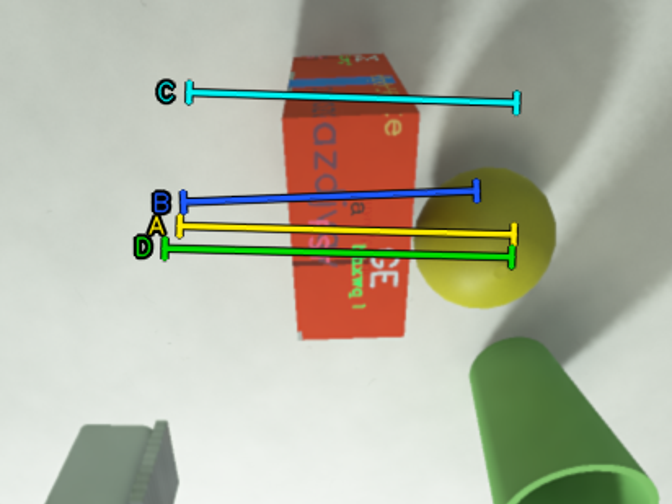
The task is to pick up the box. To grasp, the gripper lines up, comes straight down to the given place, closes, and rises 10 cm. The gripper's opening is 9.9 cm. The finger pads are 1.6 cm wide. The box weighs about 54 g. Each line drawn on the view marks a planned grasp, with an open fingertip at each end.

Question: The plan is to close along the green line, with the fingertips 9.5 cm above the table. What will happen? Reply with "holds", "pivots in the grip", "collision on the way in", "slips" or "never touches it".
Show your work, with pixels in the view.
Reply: Open fingertips: (164, 248) and (511, 257)
Way in: clear.
Between the pads: nothing. They close 0.3 cm short of it.
Answer: never touches it
